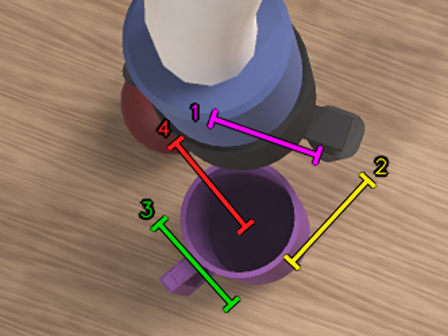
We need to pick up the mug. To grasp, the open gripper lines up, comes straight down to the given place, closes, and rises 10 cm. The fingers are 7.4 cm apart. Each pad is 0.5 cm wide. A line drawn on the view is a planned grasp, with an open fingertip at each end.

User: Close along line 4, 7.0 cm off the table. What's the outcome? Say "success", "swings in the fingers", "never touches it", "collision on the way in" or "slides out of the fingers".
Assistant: success
